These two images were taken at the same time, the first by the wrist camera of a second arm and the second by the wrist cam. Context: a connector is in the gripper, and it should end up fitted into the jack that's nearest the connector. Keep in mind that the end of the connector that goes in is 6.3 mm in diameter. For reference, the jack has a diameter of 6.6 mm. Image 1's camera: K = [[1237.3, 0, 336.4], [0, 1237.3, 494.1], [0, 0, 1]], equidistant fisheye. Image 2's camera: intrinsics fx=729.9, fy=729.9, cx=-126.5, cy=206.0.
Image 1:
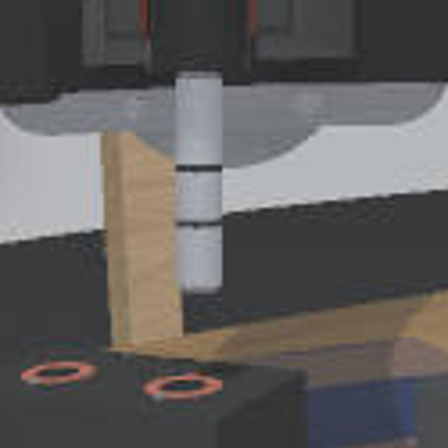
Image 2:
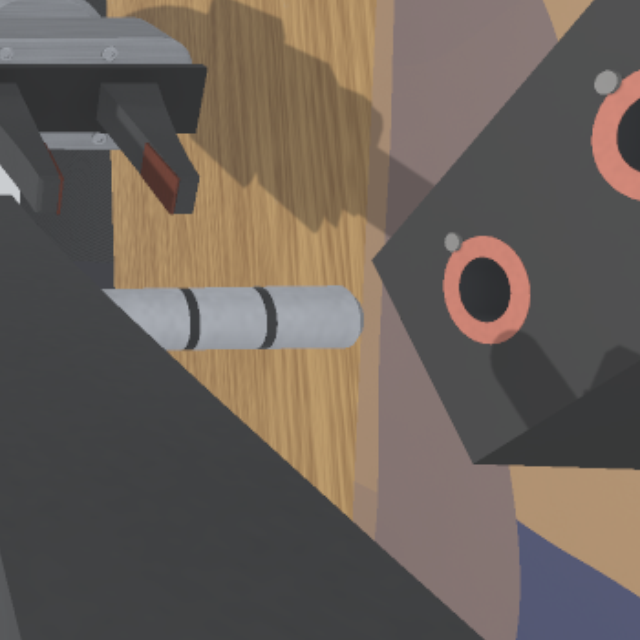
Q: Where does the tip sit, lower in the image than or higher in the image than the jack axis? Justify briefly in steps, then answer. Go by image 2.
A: Tip at (350, 316), jack at (484, 289)
Gap along the axis ≈ 13.4 mm
Pushed straight in, it lands at (484, 319)
Its miss has a component of 30.4 px toward the bottom of the picture
Scale that way ≈ 9.89 px/mm
Offset = 30.4 / 9.89 = 3.1 mm
=> Lower
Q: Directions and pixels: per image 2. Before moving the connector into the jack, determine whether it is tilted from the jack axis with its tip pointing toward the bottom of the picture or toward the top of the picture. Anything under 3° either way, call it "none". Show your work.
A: Tip at (350, 316)
20 mm back along its center line: (153, 319)
If it were straight, that would be at (153, 311)
The difference has a component of 7.9 px toward the bottom of the picture
At about 9.75 px/mm, that's 7.9 / 9.75 = 0.8 mm
Its rear end leans asin(0.8 / 20) = 2° that way, so its tip points toward the top of the picture
=> none
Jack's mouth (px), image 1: (183, 386)
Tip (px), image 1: (199, 289)
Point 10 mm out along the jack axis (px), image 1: (179, 316)
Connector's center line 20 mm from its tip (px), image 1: (198, 145)
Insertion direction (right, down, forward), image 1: [0.02, 0.93, 0.36]
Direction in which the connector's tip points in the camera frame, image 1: [-0.02, 0.94, 0.34]
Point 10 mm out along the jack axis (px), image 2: (383, 287)
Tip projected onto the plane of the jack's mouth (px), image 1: (204, 382)
